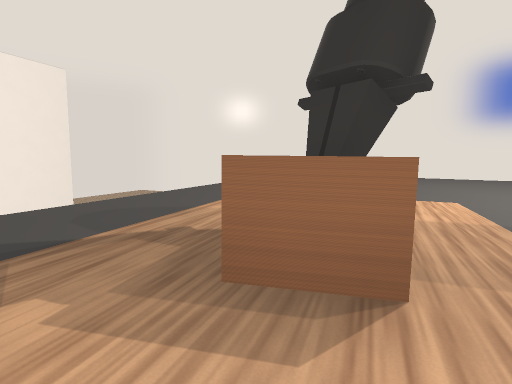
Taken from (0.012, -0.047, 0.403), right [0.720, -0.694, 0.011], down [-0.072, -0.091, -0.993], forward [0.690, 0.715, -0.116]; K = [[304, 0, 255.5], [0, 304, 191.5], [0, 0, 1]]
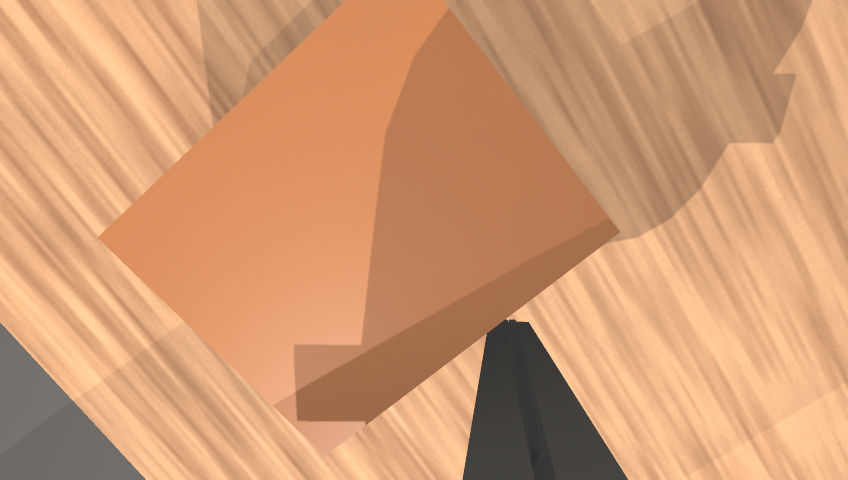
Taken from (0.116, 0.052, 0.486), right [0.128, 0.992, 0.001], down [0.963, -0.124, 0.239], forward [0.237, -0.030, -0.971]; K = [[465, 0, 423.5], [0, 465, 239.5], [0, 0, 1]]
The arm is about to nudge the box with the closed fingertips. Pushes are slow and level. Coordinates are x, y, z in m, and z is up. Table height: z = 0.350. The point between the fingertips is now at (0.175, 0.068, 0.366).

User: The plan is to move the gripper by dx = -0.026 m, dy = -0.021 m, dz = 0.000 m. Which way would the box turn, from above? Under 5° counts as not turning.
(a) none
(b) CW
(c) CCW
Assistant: a

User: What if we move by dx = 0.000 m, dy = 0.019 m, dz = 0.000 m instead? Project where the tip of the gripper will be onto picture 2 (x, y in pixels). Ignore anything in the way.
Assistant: (573, 325)
